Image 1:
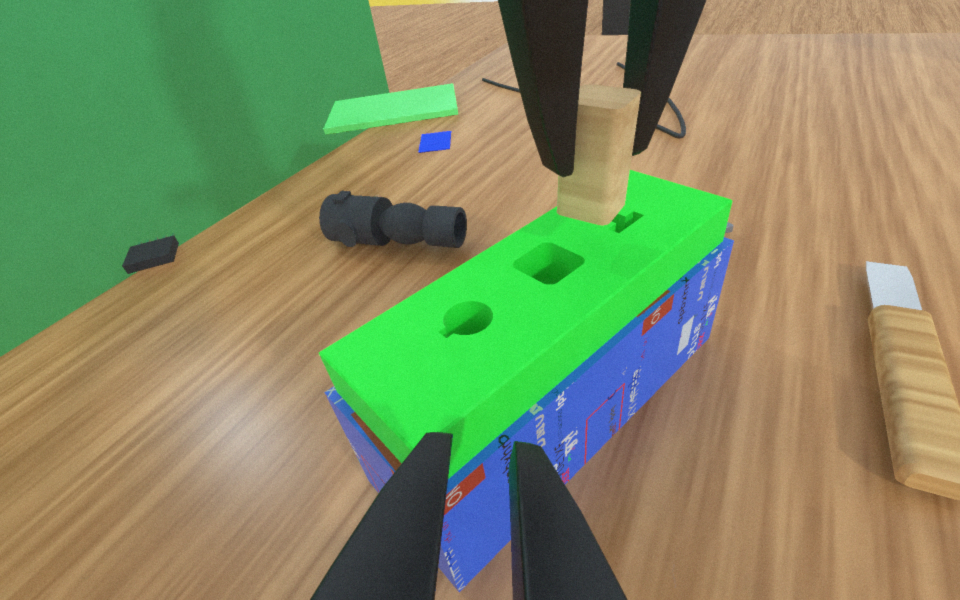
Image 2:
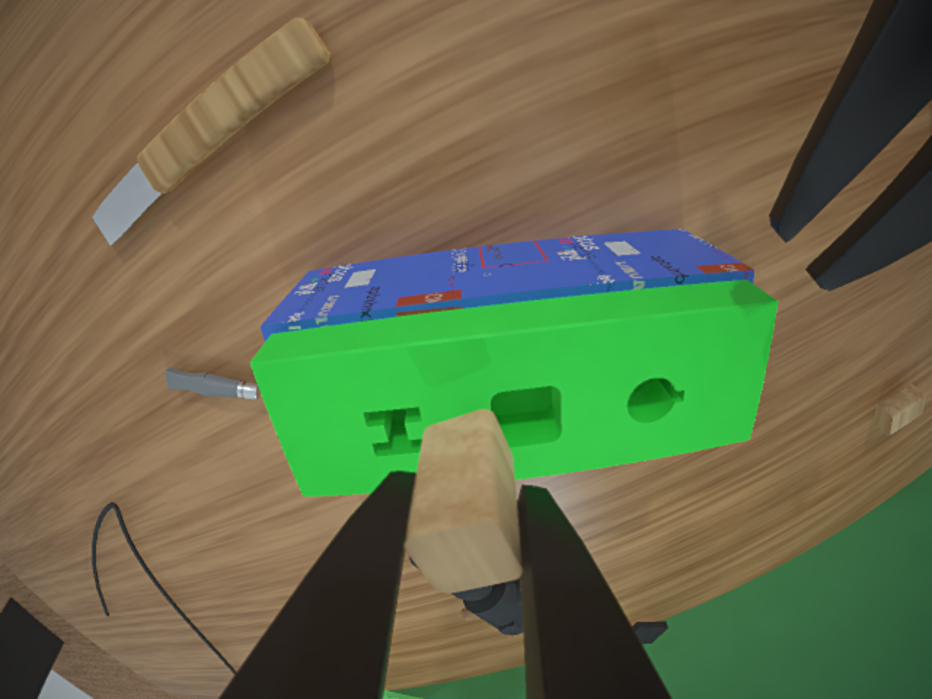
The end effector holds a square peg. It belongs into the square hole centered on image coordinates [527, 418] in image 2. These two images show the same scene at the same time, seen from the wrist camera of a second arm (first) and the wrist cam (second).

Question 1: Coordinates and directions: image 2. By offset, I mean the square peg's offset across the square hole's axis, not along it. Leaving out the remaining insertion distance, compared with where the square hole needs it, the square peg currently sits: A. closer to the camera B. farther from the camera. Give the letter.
A
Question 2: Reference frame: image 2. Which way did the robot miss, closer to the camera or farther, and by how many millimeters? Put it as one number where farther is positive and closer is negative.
-5 mm
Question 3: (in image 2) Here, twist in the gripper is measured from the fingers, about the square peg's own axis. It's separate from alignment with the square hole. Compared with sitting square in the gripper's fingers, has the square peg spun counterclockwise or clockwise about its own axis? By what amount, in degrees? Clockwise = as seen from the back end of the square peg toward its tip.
29° counterclockwise
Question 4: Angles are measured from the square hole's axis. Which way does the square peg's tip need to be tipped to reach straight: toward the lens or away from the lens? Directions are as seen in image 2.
Toward the lens, by 2°.
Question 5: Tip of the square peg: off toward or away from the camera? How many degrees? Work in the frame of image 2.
Away, 2°
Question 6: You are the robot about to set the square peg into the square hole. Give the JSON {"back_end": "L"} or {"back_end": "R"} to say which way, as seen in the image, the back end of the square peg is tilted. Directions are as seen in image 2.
{"back_end": "L"}
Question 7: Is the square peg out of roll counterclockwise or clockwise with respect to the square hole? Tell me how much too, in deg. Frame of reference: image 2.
15° counterclockwise
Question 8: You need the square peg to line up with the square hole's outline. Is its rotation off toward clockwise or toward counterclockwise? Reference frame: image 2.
It's off toward counterclockwise.
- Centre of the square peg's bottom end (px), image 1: (590, 207)
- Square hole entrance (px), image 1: (548, 262)
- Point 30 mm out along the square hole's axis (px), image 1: (545, 168)
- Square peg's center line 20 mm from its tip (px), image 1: (597, 139)
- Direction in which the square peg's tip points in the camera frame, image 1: [0.06, 0.77, 0.64]
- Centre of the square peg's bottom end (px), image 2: (468, 446)
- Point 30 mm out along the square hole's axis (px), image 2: (547, 508)
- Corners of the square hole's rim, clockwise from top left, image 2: (489, 393), (561, 384), (561, 441), (495, 449)
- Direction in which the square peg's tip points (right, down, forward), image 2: [0.03, -0.43, 0.90]
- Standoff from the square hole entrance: 13 mm
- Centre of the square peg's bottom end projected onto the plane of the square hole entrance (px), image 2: (467, 411)
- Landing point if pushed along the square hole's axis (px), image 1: (589, 246)
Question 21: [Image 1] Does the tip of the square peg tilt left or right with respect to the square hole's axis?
Left
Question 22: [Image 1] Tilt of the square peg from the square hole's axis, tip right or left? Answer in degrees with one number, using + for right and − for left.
-3
